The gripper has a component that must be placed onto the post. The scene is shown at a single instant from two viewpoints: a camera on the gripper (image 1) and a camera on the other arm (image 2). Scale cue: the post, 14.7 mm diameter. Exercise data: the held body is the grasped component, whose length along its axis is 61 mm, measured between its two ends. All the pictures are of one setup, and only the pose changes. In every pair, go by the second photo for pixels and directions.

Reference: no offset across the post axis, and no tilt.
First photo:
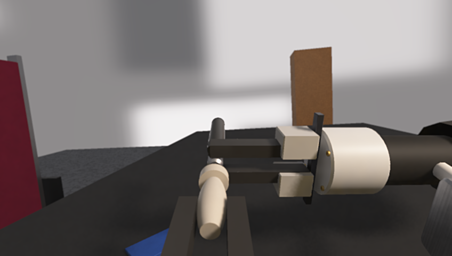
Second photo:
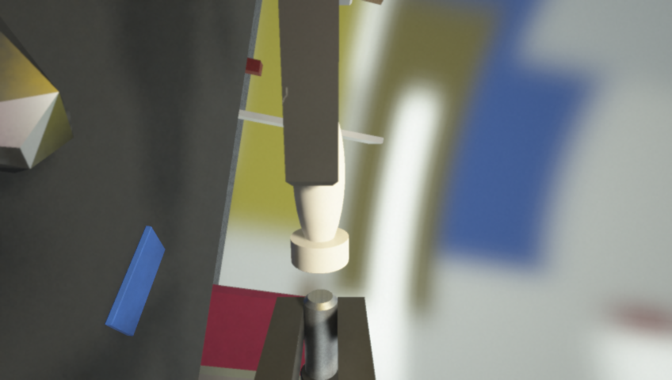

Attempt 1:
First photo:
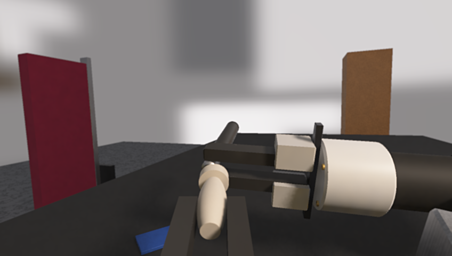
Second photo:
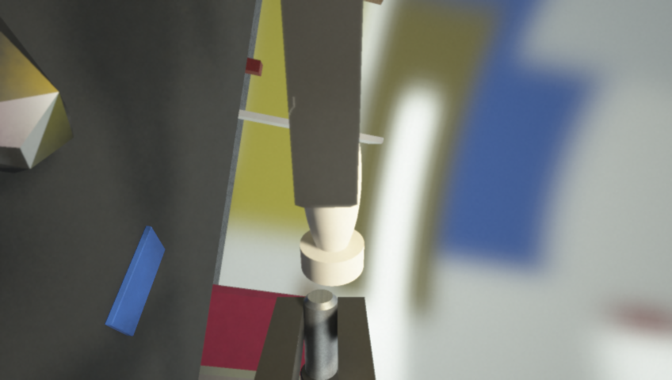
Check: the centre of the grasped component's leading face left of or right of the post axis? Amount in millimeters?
4.8 mm right
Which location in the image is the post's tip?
(320, 296)
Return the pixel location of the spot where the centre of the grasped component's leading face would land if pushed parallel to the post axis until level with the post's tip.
(332, 311)

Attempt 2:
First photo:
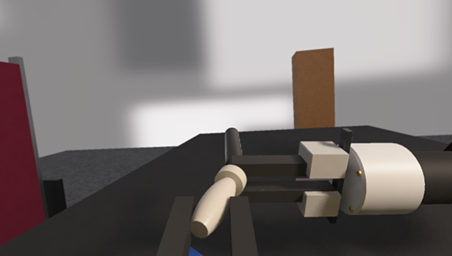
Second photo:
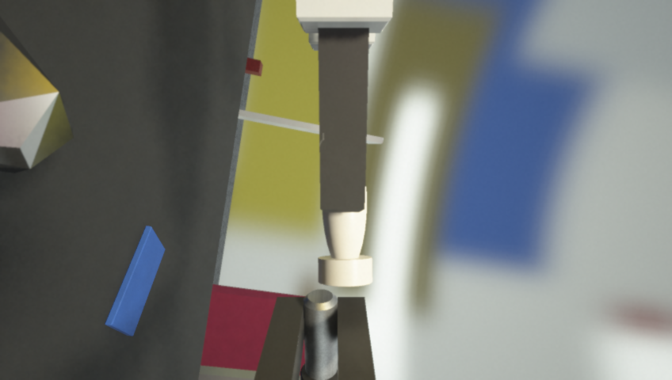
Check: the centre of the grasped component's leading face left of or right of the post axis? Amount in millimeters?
10.6 mm right
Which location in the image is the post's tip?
(320, 296)
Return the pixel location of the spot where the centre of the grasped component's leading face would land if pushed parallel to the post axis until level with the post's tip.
(345, 290)

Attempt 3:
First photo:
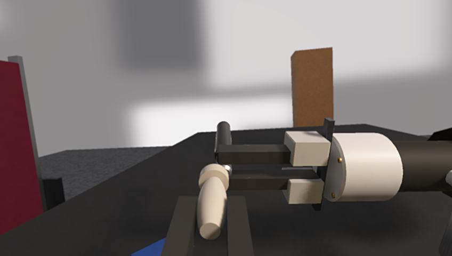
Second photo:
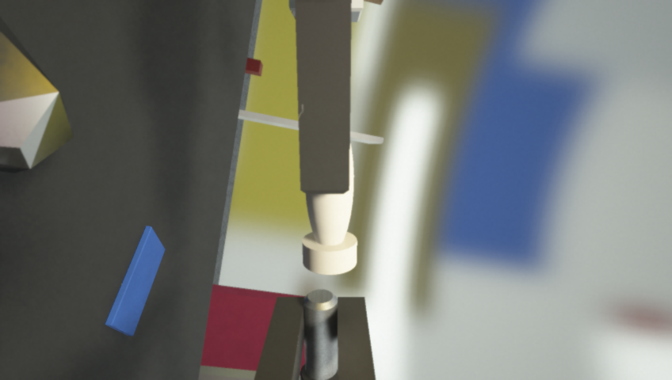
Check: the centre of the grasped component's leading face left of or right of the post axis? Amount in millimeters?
4.1 mm right
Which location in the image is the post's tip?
(320, 296)
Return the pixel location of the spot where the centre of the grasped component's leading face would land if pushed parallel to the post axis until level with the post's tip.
(329, 286)

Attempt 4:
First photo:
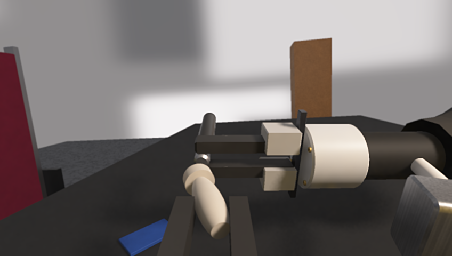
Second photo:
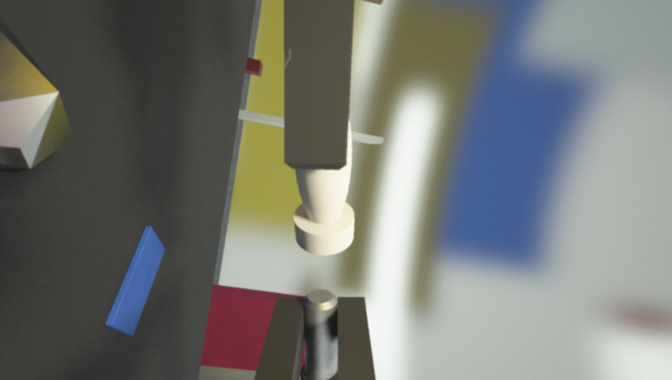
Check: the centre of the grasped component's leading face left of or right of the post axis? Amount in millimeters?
2.0 mm right
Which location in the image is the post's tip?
(320, 296)
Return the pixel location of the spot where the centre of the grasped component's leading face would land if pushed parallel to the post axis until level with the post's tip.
(325, 294)

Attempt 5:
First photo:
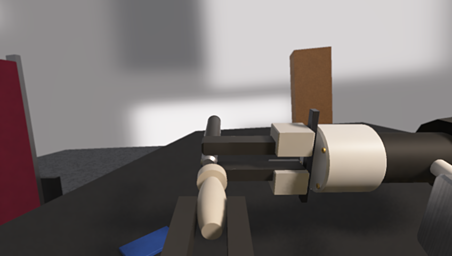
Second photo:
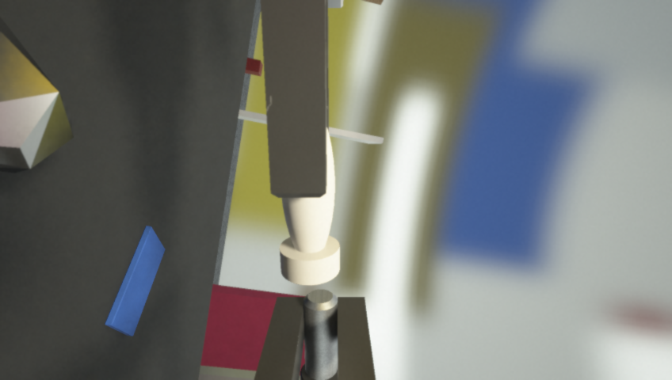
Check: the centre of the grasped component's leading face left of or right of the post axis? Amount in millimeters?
3.9 mm left
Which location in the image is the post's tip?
(320, 296)
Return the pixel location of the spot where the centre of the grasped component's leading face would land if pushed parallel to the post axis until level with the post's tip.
(311, 301)
